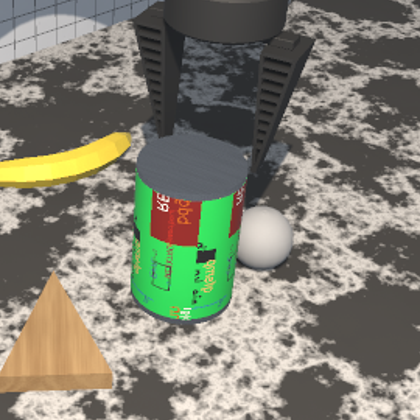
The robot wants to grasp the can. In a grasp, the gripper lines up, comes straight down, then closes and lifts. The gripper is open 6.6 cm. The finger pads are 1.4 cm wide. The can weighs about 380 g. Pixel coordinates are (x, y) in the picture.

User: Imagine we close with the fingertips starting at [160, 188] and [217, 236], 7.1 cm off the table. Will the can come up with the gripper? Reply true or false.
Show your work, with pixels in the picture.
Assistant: Way in: a finger hits the can at [171, 138].
Answer: false
